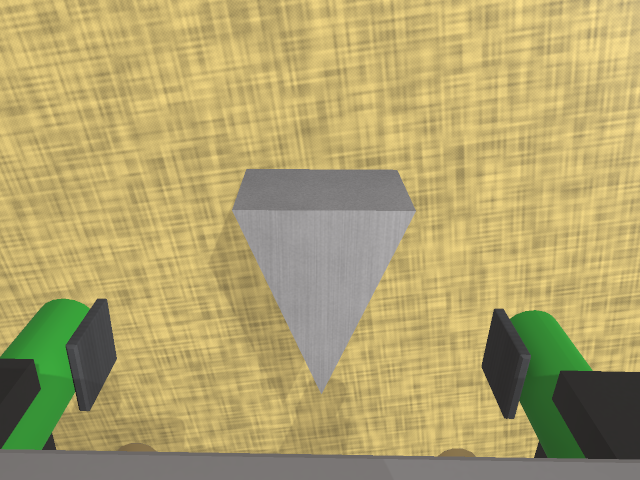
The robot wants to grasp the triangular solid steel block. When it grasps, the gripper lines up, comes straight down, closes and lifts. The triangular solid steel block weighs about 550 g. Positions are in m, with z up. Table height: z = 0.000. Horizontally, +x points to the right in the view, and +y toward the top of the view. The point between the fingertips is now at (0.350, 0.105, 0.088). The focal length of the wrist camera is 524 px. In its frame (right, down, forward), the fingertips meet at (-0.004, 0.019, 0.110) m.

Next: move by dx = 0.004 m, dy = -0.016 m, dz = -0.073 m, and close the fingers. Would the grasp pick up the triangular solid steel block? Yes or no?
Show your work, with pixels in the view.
Open fingertips: (205, 242) and (429, 248)
Their height above the table: 0.015 m
Way in: clear.
The fingers overlap it by 0.023 m from their tips.
Width at the pads: 0.041 m
Once gripped, the pads press on it about 20° from head-on.
Weight: about 550 g
Center of mass: (322, 251), 0.000 m horizontally from the middle of where it's gripped
The pads can hold that.
Answer: Yes

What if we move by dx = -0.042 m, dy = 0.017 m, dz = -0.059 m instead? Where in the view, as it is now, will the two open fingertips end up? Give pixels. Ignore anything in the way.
(26, 162) and (292, 171)

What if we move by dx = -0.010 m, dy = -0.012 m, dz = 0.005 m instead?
(67, 390) and (439, 397)
